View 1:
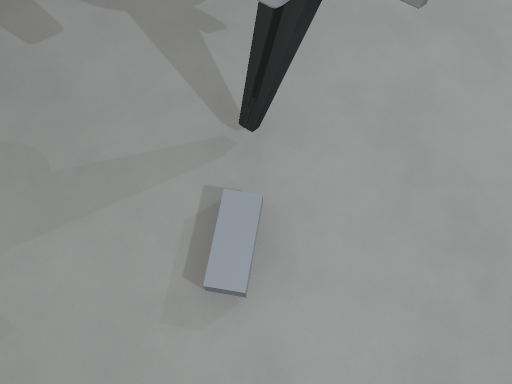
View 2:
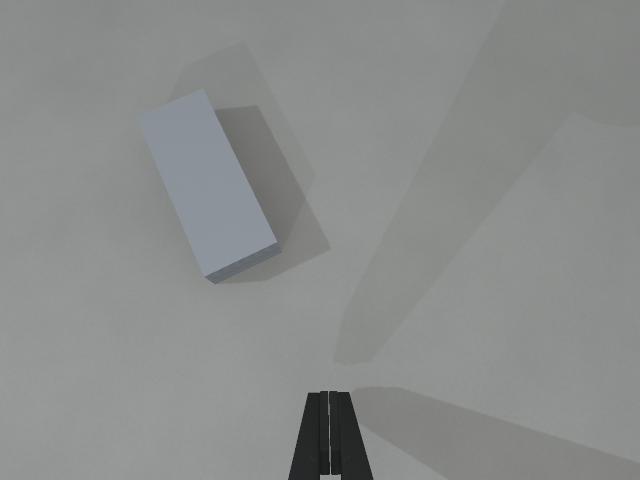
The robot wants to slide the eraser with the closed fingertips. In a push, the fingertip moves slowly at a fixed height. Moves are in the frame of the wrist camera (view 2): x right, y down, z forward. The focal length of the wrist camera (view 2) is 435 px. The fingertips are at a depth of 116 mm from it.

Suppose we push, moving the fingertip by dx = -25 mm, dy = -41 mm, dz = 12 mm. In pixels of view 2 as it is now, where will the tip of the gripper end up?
(243, 248)

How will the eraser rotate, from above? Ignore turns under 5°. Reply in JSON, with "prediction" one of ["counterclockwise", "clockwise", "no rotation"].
{"prediction": "no rotation"}

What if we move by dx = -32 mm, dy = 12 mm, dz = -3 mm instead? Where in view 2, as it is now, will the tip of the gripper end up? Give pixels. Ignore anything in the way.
(207, 449)

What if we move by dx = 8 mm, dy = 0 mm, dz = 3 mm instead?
(358, 397)

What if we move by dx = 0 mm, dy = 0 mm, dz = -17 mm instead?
(330, 429)
